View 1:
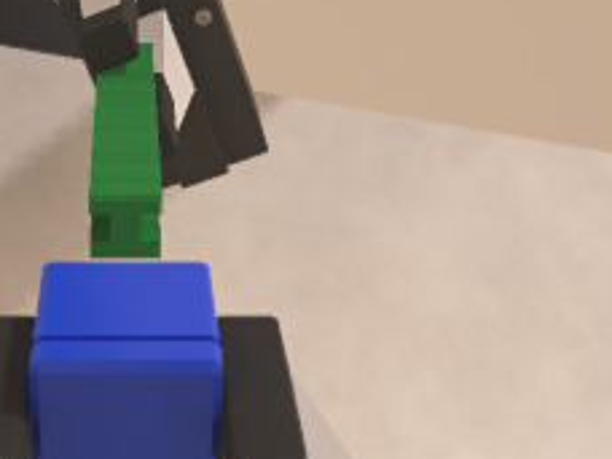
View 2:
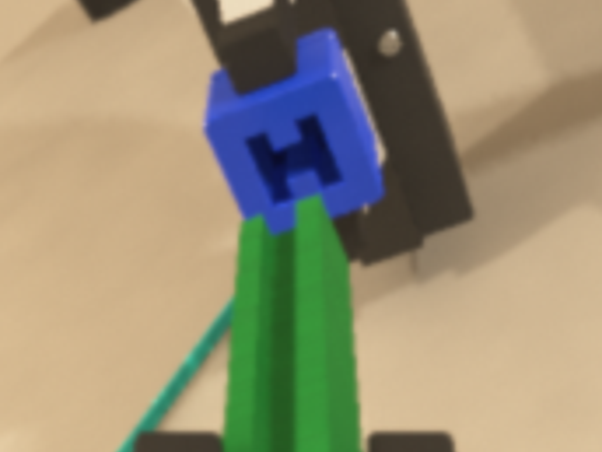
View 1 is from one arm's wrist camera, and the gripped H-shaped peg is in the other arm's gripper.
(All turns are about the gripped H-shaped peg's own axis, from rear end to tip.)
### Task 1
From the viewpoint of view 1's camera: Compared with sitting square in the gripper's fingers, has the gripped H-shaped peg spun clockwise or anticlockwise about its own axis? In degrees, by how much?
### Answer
clockwise, 22°
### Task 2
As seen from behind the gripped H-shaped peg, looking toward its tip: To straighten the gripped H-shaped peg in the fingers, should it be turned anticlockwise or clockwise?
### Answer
clockwise
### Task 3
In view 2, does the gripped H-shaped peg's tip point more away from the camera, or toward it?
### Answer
away
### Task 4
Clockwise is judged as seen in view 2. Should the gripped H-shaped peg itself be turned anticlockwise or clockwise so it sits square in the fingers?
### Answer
clockwise
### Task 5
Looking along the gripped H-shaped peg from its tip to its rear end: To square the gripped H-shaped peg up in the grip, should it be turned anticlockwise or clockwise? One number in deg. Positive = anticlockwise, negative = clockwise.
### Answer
22
